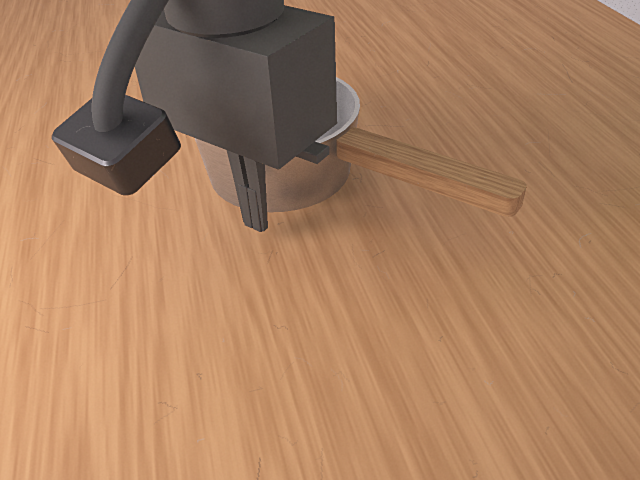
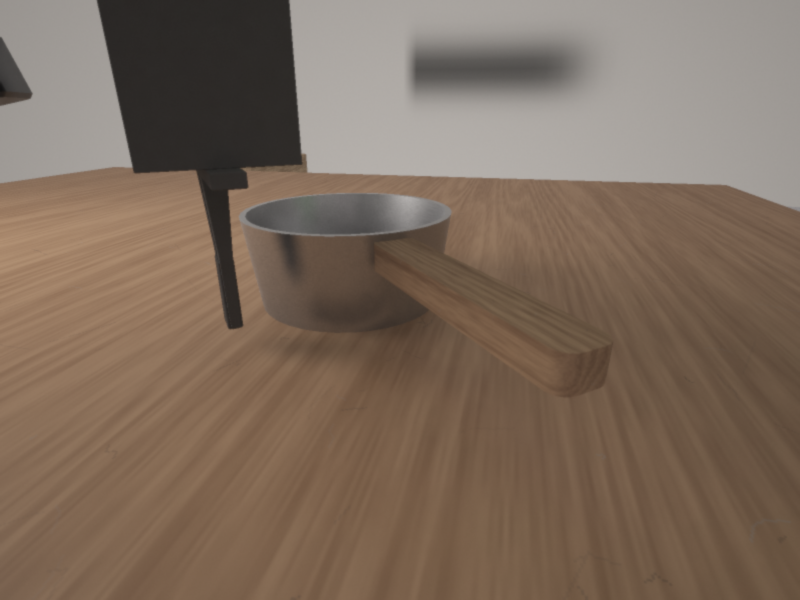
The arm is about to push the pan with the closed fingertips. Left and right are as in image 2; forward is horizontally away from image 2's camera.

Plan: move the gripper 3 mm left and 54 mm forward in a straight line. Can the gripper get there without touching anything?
No.
